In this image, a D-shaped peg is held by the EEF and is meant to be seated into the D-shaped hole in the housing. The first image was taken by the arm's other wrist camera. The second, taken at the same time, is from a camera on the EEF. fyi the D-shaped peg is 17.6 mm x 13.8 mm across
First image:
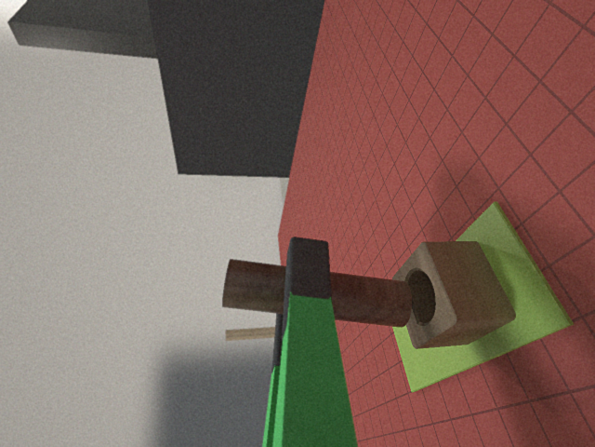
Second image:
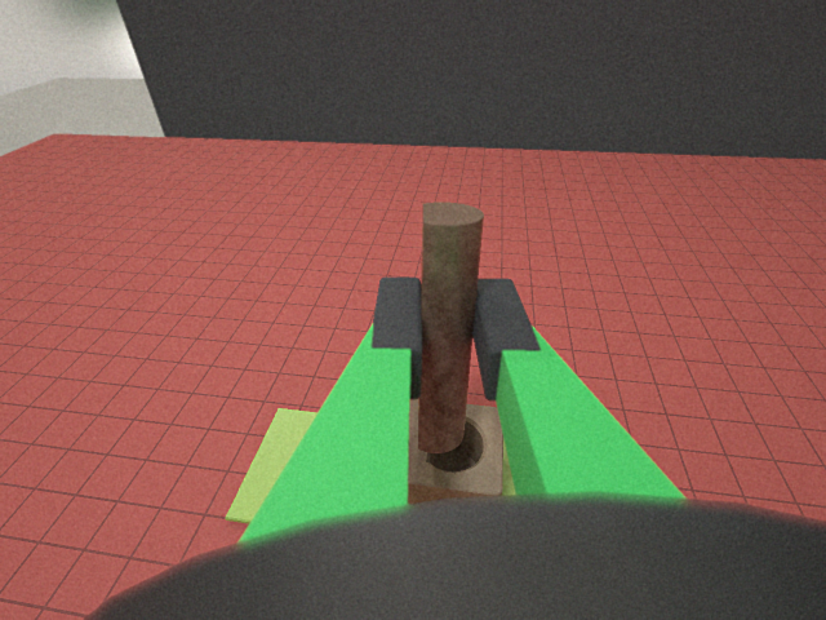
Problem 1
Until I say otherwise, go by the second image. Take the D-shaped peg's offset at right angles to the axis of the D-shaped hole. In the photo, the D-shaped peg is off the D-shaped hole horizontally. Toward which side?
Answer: The left side

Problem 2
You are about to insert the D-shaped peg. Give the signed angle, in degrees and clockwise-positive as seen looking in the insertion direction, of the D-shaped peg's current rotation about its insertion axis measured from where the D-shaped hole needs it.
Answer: -9°

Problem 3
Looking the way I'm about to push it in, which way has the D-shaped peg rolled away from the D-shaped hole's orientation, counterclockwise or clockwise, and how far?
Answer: Counterclockwise, 9°.

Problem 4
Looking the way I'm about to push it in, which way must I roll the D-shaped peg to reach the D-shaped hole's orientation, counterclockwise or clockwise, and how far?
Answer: Clockwise, 9°.

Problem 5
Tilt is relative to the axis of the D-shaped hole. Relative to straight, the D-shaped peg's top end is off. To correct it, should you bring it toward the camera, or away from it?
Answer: toward

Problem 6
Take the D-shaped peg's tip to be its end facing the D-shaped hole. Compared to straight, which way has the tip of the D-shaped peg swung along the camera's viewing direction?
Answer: Toward the camera
